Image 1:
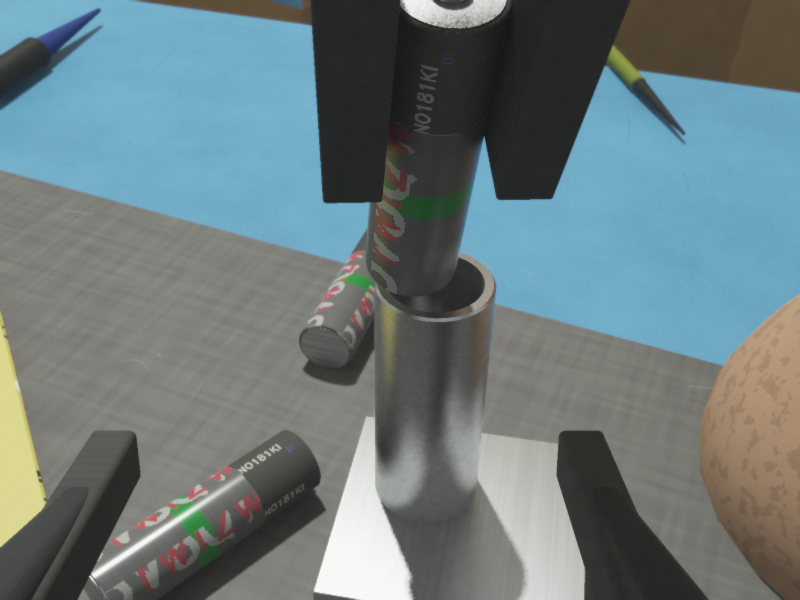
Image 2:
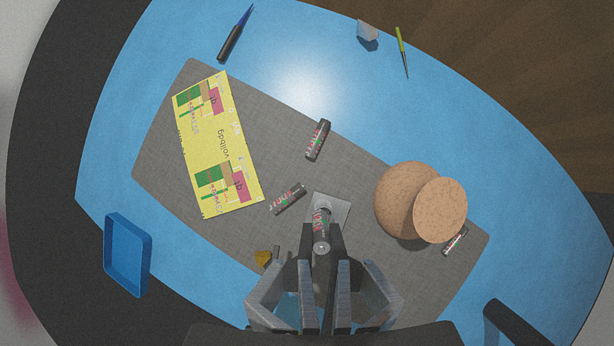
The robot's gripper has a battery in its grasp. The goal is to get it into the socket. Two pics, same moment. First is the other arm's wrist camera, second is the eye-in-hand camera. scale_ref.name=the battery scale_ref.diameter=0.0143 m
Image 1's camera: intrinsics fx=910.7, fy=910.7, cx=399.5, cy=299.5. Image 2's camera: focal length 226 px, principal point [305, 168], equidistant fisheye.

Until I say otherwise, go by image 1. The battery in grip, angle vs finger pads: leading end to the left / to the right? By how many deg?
0 degrees
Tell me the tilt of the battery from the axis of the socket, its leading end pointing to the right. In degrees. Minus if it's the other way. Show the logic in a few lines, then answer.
Leading end at [410, 260]
30 mm back along its center line: [430, 121]
If it were straight, that would be at [415, 81]
The difference has a component of 16.8 px to the right
At about 7.53 px/mm, that's 16.8 / 7.53 = 2.2 mm
Its tail end leans asin(2.2 / 30) = 4° that way, so its leading end points to the left
Final answer: -4
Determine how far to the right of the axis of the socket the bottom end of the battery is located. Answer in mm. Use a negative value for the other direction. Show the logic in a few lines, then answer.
Leading end at [410, 260], socket at [435, 281]
Gap along the axis ≈ 3.9 mm
Pushed straight in, it lands at [410, 280]
Its miss has a component of 25.2 px to the left
Scale that way ≈ 6.29 px/mm
Offset = 25.2 / 6.29 = 4.0 mm
Final answer: -4.0
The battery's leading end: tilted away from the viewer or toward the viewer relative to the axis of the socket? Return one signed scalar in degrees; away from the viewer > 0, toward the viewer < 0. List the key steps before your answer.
If it were straight, the battery would be seen about 55° from end-on
It's seen about 37° from end-on
Its tail end leans 55 - 37 = 18° toward the viewer, so its leading end points away from the viewer
Final answer: 18
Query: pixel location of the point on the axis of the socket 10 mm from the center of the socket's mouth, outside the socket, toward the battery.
[438, 228]
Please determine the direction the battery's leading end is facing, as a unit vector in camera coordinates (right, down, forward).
[-0.08, 0.57, 0.82]
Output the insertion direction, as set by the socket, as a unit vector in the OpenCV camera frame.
[-0.02, 0.79, 0.61]
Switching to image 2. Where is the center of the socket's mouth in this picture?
[323, 215]
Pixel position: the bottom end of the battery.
[319, 215]
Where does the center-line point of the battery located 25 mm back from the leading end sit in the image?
[320, 230]
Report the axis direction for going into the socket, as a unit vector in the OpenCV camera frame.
[0.05, 0.00, 1.00]
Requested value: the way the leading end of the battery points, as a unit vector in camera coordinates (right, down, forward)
[0.03, -0.30, 0.95]
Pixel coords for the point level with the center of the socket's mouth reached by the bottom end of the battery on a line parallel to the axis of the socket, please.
[319, 214]
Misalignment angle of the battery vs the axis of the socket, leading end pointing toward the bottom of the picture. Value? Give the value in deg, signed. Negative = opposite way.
-18
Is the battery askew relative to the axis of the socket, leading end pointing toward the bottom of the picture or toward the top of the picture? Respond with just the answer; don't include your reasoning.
up
